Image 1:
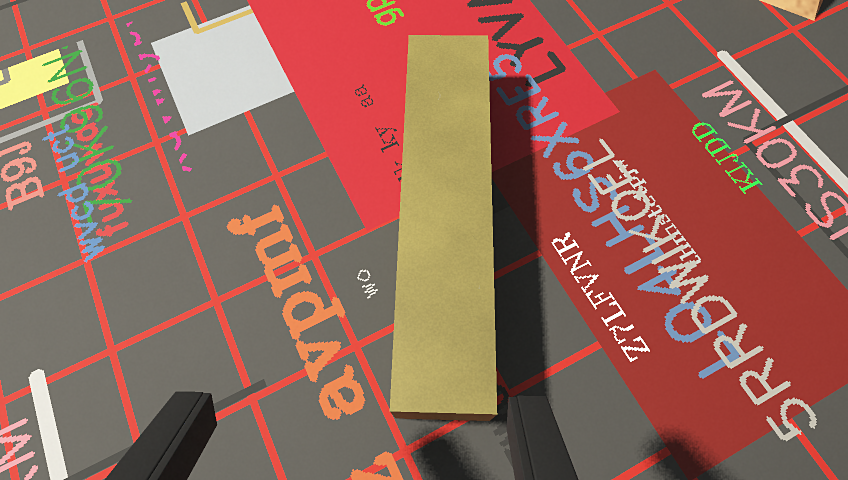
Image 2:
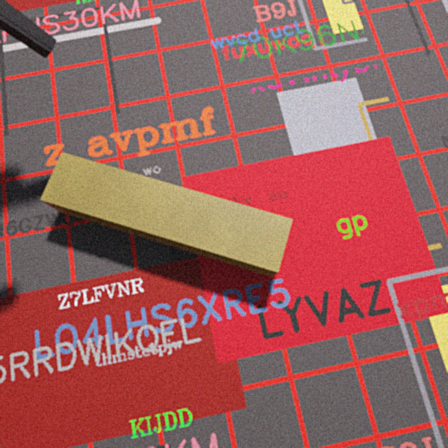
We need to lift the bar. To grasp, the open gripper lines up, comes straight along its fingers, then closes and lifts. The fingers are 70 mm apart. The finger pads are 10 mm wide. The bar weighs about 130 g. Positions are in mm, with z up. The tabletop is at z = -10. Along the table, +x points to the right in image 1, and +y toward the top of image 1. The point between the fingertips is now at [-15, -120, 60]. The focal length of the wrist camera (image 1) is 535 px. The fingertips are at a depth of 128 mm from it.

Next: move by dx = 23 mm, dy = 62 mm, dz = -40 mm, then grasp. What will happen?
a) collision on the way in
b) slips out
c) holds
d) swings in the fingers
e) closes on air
b

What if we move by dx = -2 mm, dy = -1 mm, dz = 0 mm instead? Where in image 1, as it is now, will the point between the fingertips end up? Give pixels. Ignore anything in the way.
[352, 416]

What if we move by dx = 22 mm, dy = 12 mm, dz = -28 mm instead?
[448, 375]

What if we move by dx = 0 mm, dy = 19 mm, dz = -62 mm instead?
[385, 372]

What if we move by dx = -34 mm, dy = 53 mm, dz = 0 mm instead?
[246, 212]
